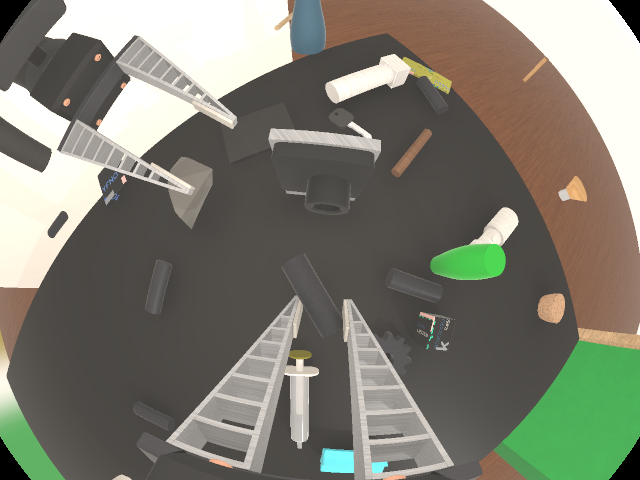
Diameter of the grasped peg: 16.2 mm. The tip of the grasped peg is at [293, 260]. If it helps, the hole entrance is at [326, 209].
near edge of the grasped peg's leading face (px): [291, 258]
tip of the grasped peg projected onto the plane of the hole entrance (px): [299, 207]
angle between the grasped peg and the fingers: 68 degrees
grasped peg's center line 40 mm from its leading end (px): [326, 318]
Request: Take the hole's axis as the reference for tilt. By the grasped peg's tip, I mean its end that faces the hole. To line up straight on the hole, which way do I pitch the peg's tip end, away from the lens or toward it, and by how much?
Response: Toward the lens, 8°
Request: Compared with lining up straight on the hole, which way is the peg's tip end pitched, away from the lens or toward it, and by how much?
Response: Away from the lens, 8°
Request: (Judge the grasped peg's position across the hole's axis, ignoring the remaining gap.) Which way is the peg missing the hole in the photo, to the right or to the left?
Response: It's missing it to the left.
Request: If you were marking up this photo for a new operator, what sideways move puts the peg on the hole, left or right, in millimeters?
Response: Right, 17 mm
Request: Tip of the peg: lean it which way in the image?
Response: Right
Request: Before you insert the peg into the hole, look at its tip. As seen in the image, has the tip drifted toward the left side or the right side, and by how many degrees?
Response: The left side, 36 degrees
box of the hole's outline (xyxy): [312, 204, 340, 212]
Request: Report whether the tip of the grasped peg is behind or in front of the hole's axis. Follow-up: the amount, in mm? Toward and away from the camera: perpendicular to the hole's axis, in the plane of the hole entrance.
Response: Hard to tell from this view: probably between 4 mm in front and 6 mm behind. A closer look or another angle would help.
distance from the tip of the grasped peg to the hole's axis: 17 mm
